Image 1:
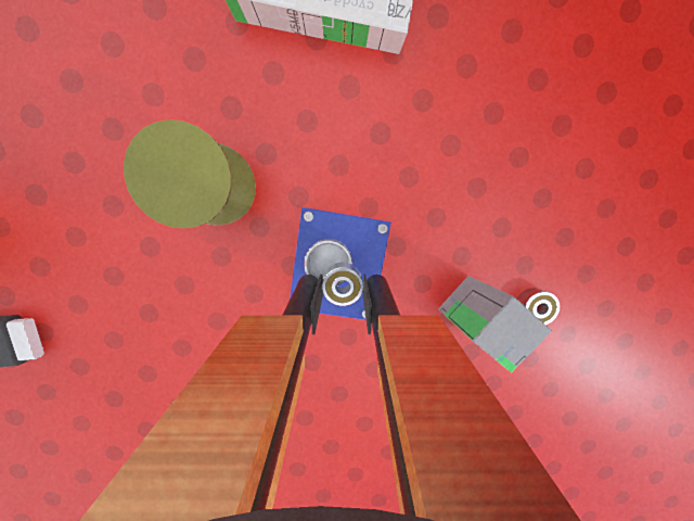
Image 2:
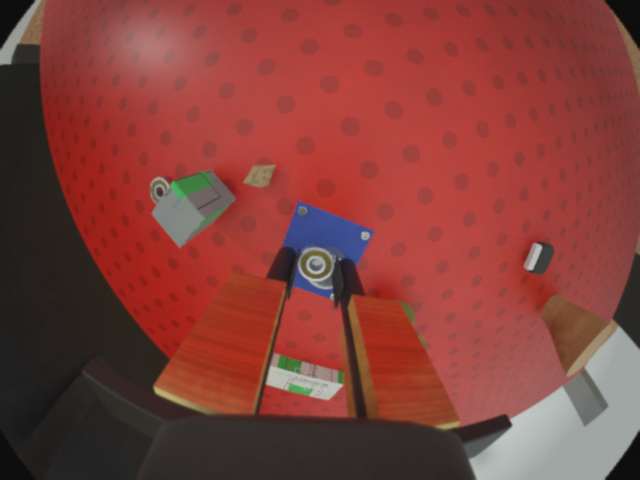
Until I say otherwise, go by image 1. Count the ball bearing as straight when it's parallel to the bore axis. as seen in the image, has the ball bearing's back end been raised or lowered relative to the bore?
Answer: it's been lowered.
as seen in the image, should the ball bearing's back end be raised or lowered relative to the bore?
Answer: it should be raised.
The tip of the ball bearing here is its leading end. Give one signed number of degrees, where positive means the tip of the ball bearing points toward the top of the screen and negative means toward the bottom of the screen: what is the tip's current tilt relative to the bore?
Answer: 7
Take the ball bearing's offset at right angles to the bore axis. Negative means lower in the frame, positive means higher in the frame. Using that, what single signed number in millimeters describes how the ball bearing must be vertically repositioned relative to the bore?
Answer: +10.3 mm
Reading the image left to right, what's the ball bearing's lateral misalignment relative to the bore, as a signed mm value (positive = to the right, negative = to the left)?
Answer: +9.0 mm
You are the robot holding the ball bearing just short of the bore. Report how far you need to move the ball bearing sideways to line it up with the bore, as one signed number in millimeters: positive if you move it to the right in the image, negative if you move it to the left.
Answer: -9.0 mm
